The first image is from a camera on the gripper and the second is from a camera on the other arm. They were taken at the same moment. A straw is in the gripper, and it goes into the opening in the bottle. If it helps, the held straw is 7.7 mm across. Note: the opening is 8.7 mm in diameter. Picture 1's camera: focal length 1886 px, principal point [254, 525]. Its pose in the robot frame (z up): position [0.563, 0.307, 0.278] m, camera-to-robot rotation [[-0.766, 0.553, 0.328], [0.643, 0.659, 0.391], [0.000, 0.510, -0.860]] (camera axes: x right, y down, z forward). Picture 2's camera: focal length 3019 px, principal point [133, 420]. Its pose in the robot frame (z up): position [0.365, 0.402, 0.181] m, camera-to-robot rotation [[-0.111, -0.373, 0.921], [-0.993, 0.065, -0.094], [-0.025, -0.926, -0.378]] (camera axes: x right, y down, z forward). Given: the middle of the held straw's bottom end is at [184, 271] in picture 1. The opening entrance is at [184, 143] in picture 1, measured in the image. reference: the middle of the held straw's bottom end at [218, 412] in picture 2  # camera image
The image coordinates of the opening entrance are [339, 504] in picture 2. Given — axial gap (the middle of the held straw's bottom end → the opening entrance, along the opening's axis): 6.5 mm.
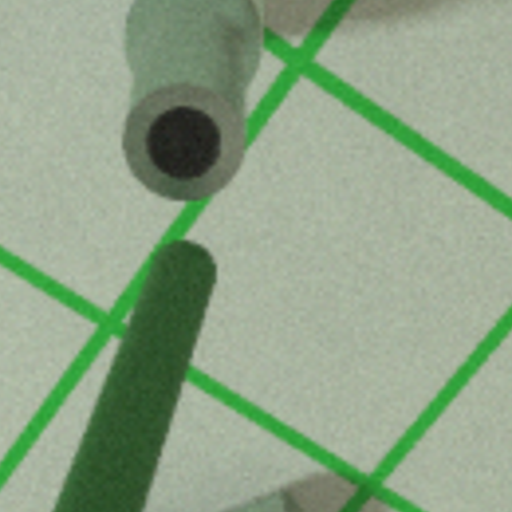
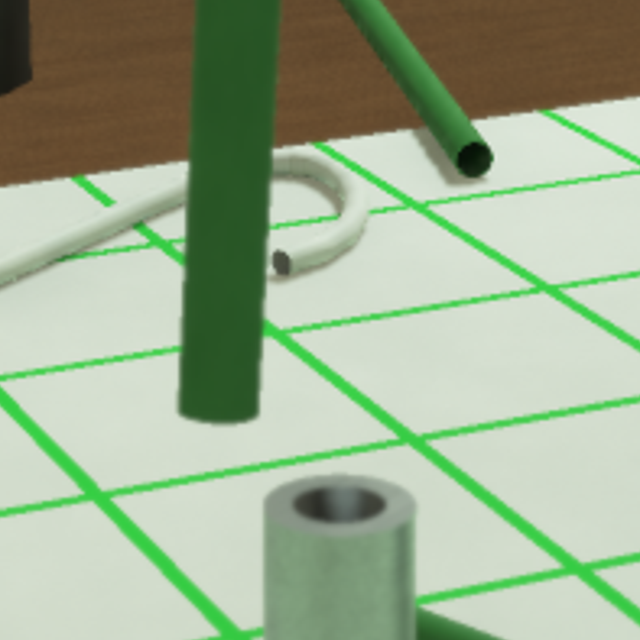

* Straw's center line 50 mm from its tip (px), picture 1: [110, 478]
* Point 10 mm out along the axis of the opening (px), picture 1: [181, 173]
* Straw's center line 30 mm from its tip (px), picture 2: [233, 98]
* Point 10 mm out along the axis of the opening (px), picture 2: [339, 404]
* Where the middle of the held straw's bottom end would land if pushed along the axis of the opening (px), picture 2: [219, 476]
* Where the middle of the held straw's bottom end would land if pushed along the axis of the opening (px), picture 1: [186, 249]
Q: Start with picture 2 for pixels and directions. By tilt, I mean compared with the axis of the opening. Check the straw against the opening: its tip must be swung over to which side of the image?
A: Right
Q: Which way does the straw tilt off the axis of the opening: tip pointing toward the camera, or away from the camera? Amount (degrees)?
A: Toward, 5 deg
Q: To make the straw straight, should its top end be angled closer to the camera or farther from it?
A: It should be angled closer to the camera.
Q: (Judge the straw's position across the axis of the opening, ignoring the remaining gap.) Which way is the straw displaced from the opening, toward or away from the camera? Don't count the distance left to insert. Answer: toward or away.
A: away
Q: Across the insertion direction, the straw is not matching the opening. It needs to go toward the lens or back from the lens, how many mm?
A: Toward the lens, 7 mm.
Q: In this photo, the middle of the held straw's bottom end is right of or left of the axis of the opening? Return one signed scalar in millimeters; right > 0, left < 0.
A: -11
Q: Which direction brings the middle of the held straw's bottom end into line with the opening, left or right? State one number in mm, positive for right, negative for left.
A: 11
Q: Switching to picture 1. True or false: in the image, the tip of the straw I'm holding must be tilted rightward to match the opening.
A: False
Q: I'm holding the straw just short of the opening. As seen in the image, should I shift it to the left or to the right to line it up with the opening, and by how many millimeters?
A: To the left, 1 mm
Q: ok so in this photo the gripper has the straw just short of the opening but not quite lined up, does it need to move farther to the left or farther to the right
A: farther to the left
